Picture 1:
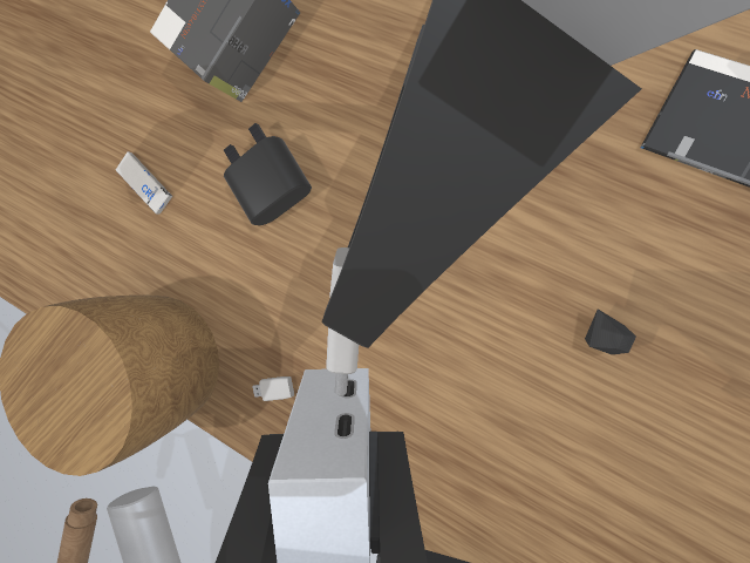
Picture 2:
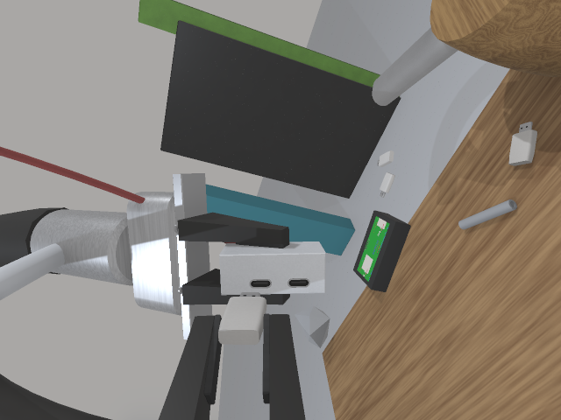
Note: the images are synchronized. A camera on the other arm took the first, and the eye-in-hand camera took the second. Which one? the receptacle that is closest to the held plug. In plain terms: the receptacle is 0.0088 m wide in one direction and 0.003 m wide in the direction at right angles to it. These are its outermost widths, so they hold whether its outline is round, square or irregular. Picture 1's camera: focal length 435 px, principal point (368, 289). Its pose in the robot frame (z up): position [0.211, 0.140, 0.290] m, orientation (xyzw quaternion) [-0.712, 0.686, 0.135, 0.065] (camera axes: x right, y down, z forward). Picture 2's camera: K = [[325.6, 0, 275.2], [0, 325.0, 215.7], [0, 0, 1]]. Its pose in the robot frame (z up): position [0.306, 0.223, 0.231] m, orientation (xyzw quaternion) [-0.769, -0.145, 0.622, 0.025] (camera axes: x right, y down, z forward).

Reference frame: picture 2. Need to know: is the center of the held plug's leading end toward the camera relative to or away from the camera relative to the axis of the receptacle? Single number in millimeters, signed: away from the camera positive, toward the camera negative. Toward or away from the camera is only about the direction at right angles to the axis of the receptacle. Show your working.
Picture 2: tip at (250, 294), receptacle at (260, 283)
Picture 1: tip at (341, 385), receptacle at (344, 425)
Let g be the gap along the axis, d the offset away from picture 2's camera, and s the offset to the right in picture 2
s ≈ -3.5 mm
In picture 2 it looks 4.8 mm out along the axis: 0.35 g + 0.94 d + 0.03 s = 4.8
In picture 1 it looks 8.3 mm out along the axis: 0.84 g - 0.15 d + 0.53 s = 8.3
Solving: g = 12.2 mm, d = 0.7 mm
Answer: 0.7
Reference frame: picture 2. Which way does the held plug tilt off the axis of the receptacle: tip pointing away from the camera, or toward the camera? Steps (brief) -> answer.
If it were straight, the held plug would be seen about 22° from end-on
It's seen about 29° from end-on
Its tail end leans 29 - 22 = 7° away from the camera, so its tip points toward the camera
Answer: Toward
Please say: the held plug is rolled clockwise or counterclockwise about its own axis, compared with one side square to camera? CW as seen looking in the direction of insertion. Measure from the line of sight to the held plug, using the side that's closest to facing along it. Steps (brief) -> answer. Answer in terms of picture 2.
Across its tip, its midline runs from (240, 294) to (260, 294)
Square to the camera, that would run from (241, 291) to (260, 297)
So it's rolled about 17° counterclockwise
Answer: Counterclockwise
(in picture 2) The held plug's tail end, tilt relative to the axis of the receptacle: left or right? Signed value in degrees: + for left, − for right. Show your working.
Tip at (250, 294)
20 mm back along its center line: (242, 322)
If it were straight, that would be at (246, 316)
The difference has a component of 2.7 px left
At about 2.83 px/mm, that's 2.7 / 2.83 = 1.0 mm
Its tail end leans asin(1.0 / 20) = 3° that way, so its tip points right
Answer: 3
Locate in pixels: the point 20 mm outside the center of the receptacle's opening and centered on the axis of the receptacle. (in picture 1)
(340, 345)
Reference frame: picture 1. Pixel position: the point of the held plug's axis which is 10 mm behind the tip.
(344, 343)
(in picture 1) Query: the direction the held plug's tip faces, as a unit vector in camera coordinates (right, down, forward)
[-0.08, 0.94, 0.34]
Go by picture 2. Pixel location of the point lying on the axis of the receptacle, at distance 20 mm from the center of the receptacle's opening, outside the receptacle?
(258, 301)
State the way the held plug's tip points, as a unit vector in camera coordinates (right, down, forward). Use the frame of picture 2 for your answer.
[0.06, -0.26, 0.96]
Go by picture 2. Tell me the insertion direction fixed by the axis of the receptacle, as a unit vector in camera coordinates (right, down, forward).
[0.00, -0.15, 0.99]
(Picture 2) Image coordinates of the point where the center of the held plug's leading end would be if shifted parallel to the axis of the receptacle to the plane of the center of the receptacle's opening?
(252, 284)
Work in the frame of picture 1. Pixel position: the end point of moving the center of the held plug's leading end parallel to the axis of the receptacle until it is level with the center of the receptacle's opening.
(344, 434)
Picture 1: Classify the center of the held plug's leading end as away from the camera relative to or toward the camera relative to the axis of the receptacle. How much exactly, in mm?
3.6 mm toward
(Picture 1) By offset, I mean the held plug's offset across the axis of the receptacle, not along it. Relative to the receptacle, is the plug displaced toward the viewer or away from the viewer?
Toward the viewer
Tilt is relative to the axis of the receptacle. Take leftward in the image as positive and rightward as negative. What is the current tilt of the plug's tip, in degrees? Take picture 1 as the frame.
6°
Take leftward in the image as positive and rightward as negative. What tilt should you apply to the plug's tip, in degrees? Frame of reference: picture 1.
-6°
